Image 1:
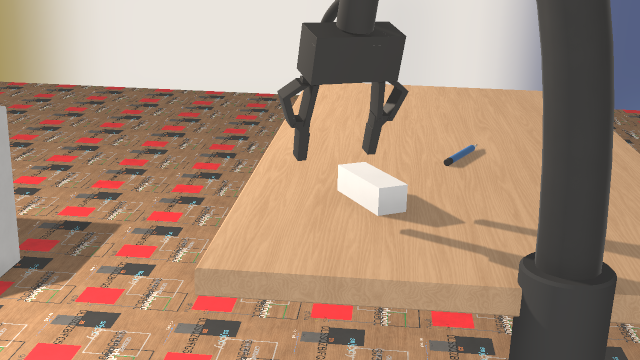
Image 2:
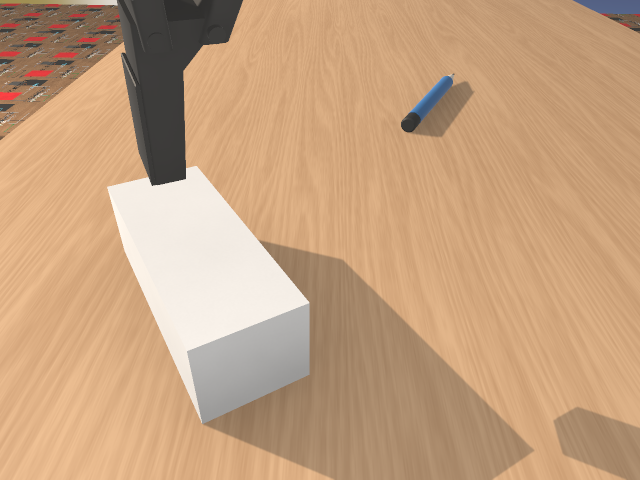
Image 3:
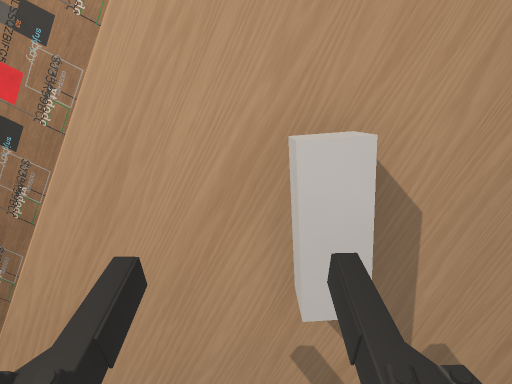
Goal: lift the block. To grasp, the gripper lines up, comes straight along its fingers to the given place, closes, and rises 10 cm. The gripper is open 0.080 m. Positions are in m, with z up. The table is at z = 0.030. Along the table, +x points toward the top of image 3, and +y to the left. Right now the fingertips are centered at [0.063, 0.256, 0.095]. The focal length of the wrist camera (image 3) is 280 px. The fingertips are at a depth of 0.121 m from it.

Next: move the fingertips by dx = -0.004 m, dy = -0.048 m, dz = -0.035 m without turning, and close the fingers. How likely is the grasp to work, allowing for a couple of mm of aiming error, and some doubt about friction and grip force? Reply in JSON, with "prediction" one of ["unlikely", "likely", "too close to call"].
{"prediction": "likely"}

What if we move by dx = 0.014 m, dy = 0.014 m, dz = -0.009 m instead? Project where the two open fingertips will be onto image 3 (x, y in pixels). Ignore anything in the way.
[118, 232] and [295, 229]

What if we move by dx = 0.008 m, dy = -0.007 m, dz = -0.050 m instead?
[185, 214] and [320, 212]

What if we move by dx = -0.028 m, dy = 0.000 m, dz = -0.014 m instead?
[160, 306] and [318, 303]

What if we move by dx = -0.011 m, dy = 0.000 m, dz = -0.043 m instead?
[174, 248] and [309, 246]
